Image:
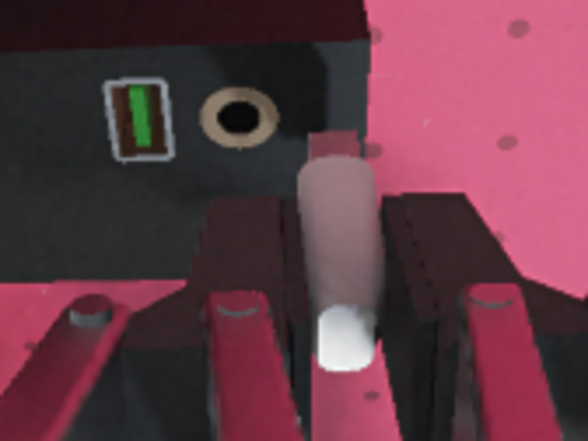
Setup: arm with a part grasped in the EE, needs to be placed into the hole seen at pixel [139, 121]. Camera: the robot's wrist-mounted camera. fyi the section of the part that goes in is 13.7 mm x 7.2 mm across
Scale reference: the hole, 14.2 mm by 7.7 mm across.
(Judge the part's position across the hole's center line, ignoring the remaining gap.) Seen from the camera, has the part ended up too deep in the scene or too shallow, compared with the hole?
Too deep

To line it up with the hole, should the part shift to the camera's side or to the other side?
the camera's side

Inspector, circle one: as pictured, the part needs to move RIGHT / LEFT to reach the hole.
Left

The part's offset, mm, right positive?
29.5 mm
